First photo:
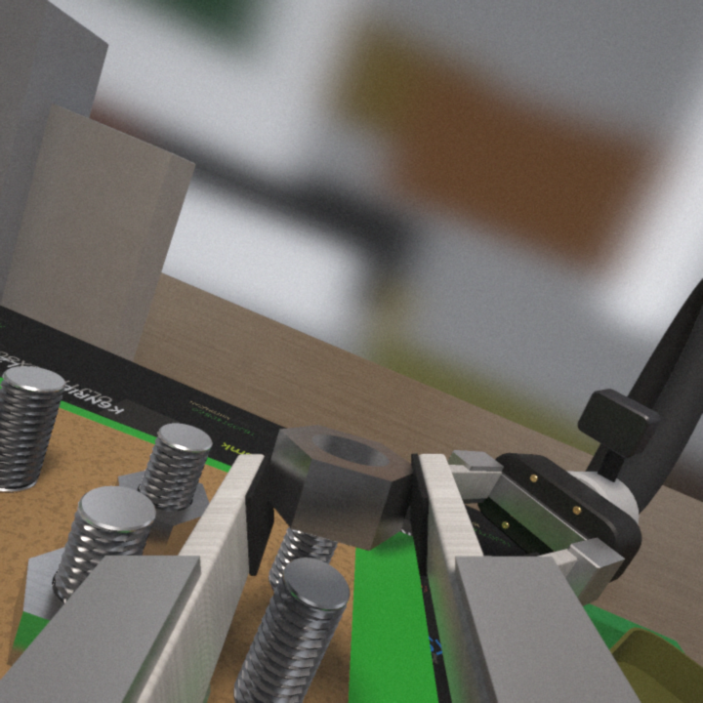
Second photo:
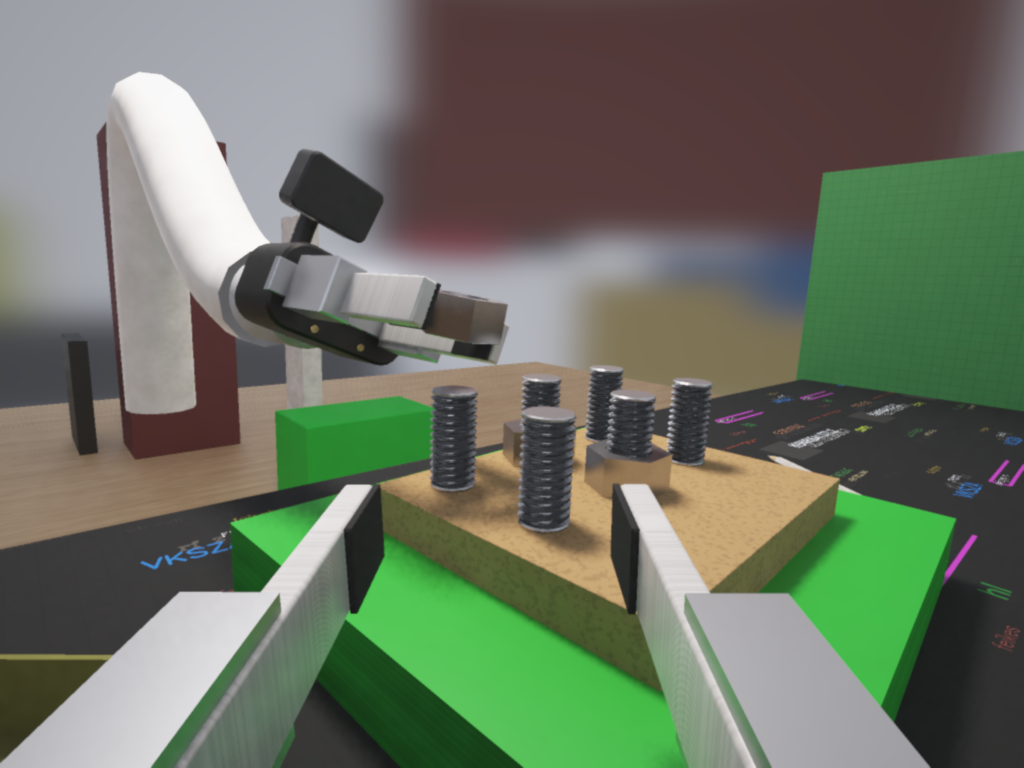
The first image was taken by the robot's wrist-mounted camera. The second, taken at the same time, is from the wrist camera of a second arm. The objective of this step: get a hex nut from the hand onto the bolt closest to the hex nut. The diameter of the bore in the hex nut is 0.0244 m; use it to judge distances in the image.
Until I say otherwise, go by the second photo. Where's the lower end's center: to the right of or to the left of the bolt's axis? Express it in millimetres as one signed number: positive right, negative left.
1

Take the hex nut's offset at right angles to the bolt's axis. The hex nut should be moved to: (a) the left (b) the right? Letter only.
a

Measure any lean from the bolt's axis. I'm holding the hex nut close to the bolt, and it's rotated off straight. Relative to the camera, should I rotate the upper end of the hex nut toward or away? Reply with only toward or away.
away

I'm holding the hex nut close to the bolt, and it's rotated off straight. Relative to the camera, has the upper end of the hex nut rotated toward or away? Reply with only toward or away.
toward

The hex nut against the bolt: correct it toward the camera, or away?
toward the camera

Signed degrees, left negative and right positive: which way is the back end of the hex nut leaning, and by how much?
+9°
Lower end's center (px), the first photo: (331, 512)
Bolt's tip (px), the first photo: (318, 580)
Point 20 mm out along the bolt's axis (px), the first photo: (340, 529)
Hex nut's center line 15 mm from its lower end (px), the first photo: (345, 466)
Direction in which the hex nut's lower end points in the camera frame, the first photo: [-0.29, 0.95, 0.09]
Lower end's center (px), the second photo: (458, 335)
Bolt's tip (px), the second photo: (454, 389)
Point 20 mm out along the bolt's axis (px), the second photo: (455, 350)
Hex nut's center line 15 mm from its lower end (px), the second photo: (463, 306)
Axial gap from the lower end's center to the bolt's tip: 27 mm
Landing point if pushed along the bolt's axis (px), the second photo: (457, 387)
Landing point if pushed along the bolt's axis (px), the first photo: (300, 582)
